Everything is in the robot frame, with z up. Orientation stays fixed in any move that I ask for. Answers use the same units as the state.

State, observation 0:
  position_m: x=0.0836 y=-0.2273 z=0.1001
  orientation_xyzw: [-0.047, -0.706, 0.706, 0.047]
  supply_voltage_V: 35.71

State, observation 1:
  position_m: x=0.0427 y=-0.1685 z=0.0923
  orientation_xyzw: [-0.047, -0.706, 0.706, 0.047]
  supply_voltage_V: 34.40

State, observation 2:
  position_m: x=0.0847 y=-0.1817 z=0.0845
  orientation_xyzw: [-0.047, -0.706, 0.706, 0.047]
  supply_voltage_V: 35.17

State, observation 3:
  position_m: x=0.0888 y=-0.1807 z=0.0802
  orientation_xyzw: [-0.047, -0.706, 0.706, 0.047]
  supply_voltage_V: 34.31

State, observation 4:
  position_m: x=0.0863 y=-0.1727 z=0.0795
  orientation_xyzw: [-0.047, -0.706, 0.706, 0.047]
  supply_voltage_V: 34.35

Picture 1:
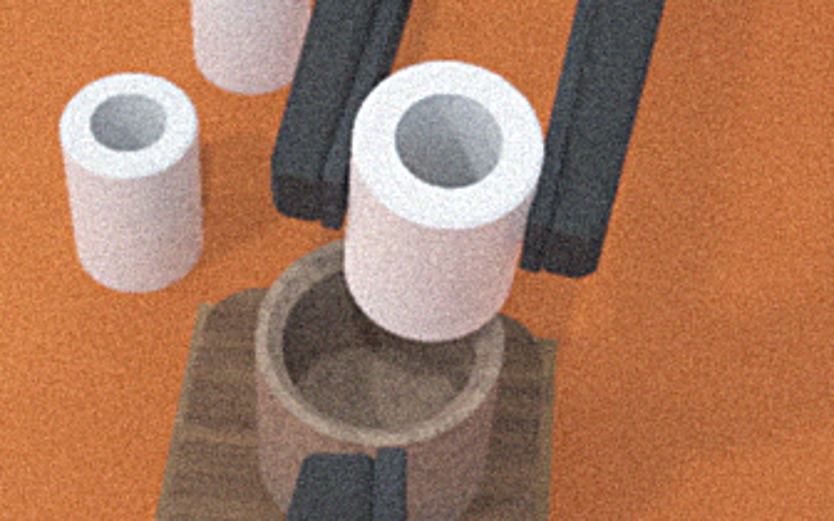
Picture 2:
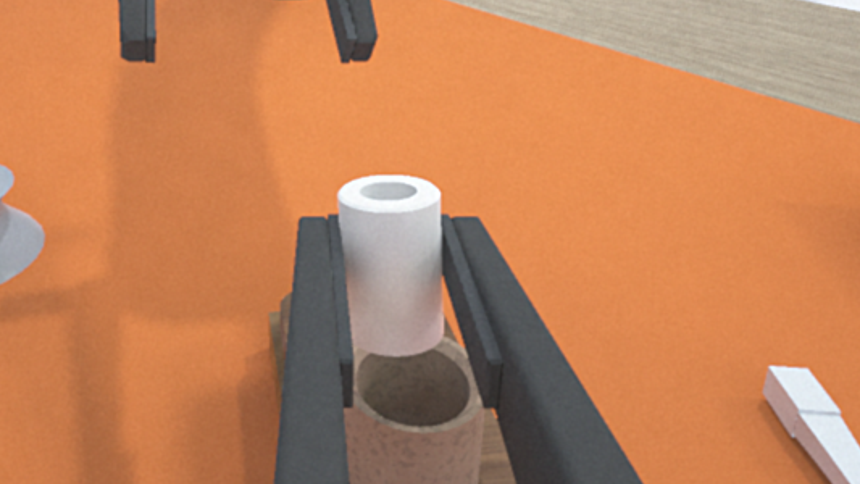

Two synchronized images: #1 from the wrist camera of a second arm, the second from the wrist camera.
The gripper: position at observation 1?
x=0.0427 y=-0.1685 z=0.0923
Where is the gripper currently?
x=0.0863 y=-0.1727 z=0.0795
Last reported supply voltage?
34.35 V
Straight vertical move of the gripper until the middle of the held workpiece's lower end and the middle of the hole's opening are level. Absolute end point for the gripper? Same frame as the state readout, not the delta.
x=0.0863 y=-0.1727 z=0.0659
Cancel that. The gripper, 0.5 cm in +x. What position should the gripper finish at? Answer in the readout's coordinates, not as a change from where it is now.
x=0.0913 y=-0.1727 z=0.0795
